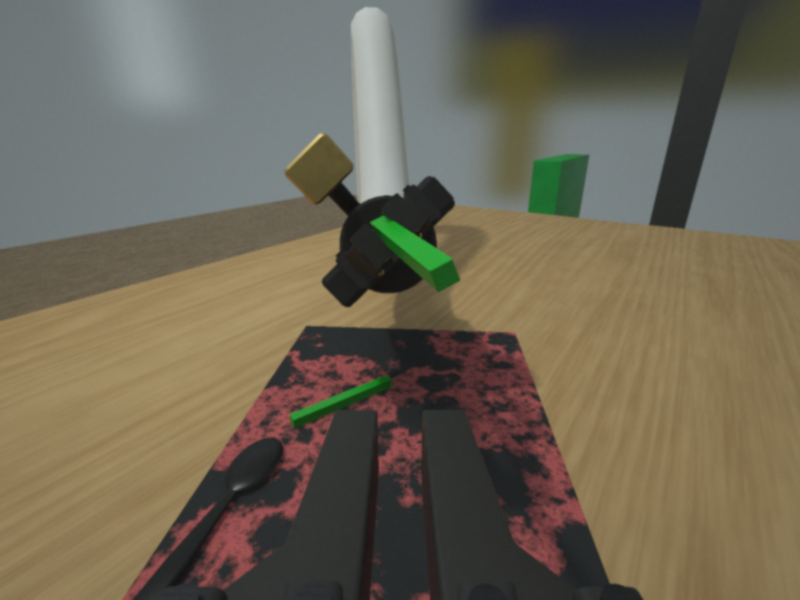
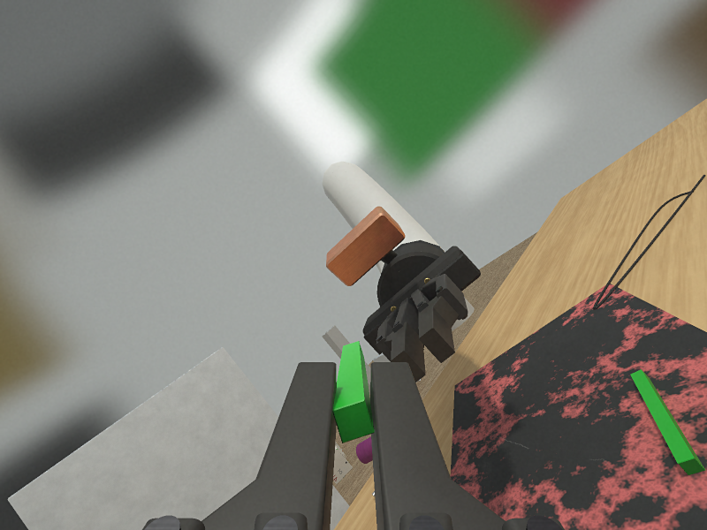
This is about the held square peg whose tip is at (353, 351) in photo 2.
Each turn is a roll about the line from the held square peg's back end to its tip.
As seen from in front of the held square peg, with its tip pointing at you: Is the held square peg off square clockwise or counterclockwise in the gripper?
Clockwise

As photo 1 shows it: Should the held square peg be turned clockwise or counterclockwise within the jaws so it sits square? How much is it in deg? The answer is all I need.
Counterclockwise, 18°

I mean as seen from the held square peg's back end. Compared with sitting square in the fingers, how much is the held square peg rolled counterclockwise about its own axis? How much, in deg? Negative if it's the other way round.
18
